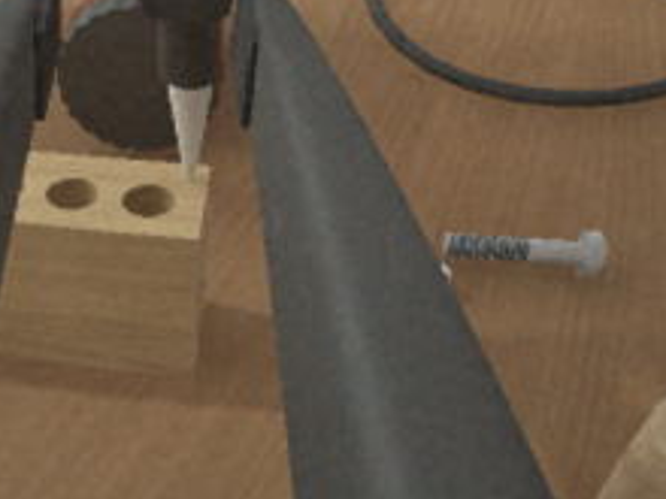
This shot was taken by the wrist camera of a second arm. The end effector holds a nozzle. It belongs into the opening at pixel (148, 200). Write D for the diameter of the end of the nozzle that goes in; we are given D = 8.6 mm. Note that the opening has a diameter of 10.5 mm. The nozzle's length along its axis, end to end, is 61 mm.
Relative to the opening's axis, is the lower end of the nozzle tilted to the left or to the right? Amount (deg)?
1 degree right

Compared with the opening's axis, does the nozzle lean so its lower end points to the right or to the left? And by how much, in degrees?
1 degree right

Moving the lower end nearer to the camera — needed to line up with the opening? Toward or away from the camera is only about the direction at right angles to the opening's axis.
yes

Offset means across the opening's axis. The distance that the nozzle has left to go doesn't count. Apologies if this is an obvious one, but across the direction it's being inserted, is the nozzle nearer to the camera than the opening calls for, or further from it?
further
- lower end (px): (189, 177)
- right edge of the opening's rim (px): (175, 200)
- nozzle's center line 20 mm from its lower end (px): (190, 91)

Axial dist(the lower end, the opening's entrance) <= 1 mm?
yes
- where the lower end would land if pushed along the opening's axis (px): (189, 178)
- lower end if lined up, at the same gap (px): (148, 199)
